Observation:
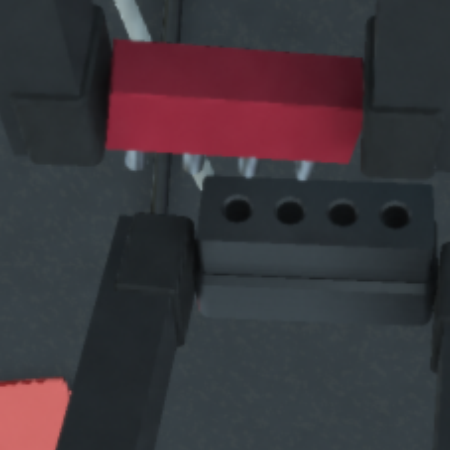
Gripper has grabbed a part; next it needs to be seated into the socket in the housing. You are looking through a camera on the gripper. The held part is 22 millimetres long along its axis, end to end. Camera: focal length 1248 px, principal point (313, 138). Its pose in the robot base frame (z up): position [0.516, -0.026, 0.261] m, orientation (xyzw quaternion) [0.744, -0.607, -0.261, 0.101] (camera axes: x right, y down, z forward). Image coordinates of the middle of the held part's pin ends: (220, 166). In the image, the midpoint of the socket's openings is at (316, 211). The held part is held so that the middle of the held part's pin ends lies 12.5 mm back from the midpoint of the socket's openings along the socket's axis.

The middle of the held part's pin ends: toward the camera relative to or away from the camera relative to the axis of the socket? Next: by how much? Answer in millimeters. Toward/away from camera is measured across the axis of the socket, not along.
1.0 mm away
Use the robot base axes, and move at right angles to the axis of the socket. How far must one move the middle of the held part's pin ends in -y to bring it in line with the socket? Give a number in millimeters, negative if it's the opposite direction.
13.2
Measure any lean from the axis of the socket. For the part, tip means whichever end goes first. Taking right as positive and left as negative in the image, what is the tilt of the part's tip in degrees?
-10.5°
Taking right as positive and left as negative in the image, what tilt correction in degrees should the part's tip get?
10.5°
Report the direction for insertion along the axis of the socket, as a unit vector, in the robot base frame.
[-0.90, 0.00, -0.43]
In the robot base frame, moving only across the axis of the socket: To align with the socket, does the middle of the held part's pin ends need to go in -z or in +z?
-z
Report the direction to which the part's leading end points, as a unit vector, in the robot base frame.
[-0.91, 0.17, -0.38]
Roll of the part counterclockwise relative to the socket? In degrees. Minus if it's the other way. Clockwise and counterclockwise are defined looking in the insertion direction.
5.5
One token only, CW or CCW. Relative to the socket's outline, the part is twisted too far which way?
CCW
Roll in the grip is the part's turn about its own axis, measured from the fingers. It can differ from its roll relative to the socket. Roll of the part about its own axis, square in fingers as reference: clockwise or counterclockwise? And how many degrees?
5.5° counterclockwise
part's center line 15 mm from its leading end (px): (234, 106)
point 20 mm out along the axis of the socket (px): (316, 137)
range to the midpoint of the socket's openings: 19.0 cm
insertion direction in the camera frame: [0.00, 0.56, 0.83]
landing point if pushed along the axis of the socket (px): (225, 211)
